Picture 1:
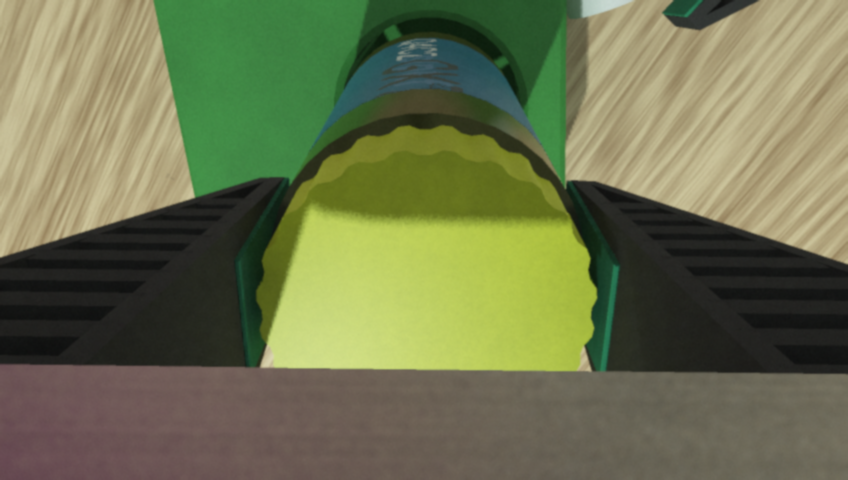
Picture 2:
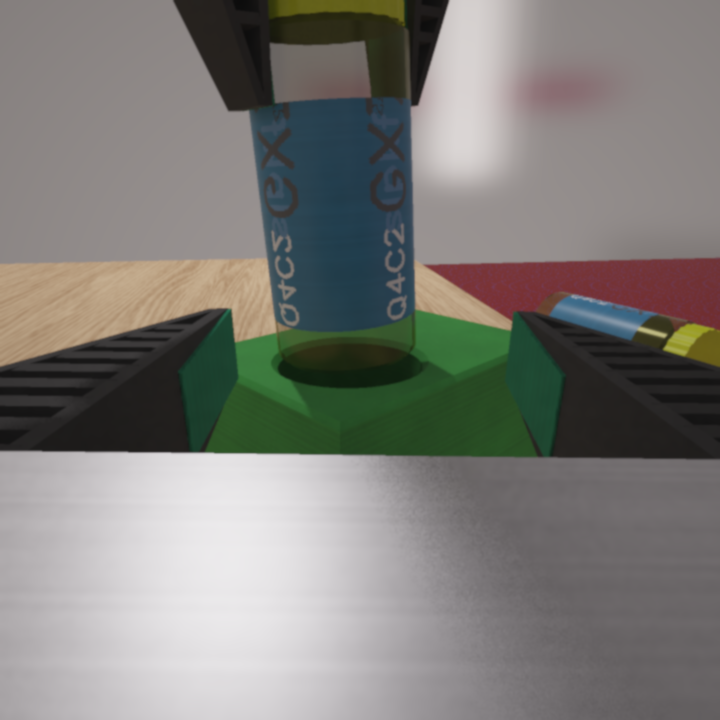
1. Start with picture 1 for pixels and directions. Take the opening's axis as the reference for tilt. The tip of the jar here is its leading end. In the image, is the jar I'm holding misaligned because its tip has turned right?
No
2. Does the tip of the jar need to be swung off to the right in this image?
Yes.
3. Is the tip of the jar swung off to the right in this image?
No.
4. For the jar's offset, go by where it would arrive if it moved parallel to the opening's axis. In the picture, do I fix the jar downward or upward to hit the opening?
Fix it upward in the picture.
